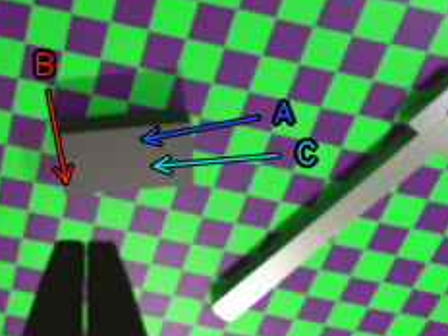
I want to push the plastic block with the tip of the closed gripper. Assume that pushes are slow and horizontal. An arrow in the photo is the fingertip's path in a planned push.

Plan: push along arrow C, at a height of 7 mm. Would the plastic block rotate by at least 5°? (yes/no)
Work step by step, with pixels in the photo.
The push goes from (278, 155) to (154, 166).
In the photo, it goes mostly left.
The center of mass is at (124, 152).
The push's line passes below the center of mass.
Pushing left, below the center of mass, turns it clockwise.
Answer: yes
